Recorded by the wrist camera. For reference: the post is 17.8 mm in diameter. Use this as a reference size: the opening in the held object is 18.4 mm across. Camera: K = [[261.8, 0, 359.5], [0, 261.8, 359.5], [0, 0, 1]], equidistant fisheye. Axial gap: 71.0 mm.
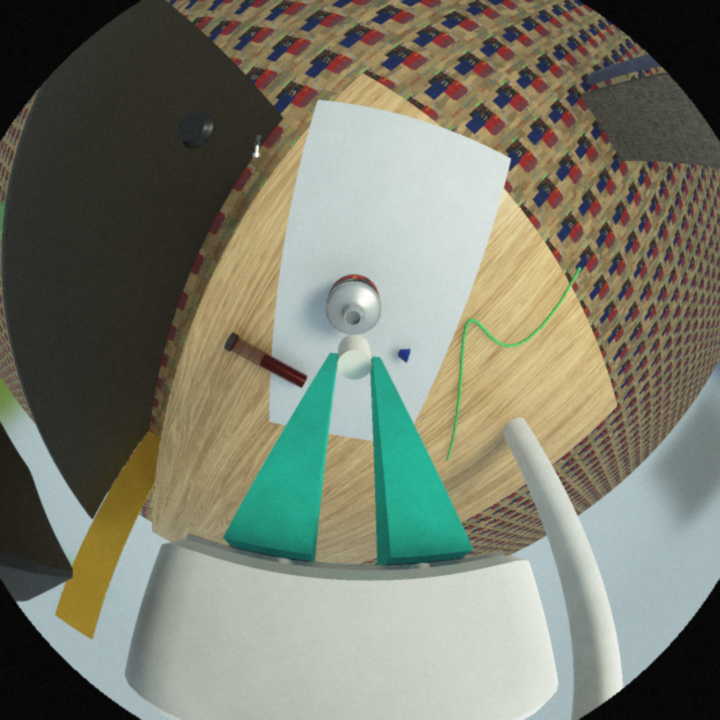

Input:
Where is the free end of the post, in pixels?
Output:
(352, 318)
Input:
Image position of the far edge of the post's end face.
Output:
(352, 326)
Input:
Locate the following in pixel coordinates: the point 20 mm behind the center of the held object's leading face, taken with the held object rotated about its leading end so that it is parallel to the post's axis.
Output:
(353, 363)
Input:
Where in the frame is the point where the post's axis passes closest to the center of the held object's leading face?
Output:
(350, 354)
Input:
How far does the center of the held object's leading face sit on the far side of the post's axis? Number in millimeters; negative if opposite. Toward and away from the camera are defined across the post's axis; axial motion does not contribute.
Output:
-4.6
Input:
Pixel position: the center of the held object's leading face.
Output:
(353, 348)
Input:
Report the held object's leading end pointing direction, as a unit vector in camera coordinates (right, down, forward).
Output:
[-0.05, -0.51, 0.86]
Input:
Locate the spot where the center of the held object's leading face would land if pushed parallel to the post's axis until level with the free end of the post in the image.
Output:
(355, 313)
